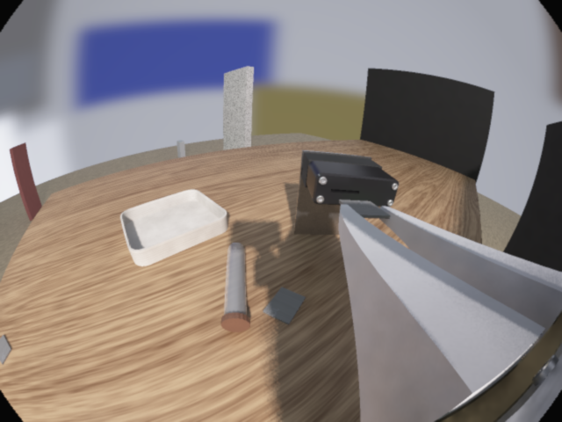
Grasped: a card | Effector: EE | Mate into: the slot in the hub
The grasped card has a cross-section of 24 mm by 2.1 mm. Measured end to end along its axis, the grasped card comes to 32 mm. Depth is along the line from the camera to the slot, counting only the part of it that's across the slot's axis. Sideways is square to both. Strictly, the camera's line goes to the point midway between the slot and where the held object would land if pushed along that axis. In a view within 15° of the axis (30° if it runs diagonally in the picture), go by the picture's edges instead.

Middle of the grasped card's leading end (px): (354, 201)
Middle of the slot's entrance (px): (345, 191)
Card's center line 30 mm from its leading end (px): (371, 215)
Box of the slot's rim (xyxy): [330, 189, 359, 193]
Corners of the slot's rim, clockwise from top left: (331, 189), (359, 191), (358, 193), (330, 192)
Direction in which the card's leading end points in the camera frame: [0.00, -0.31, 0.95]
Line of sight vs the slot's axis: 30.2°
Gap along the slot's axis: 20 mm
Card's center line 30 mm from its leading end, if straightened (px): (371, 224)
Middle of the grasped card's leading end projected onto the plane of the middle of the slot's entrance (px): (346, 190)
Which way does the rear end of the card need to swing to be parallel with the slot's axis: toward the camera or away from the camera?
Away
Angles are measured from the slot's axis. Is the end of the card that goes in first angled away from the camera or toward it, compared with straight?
away
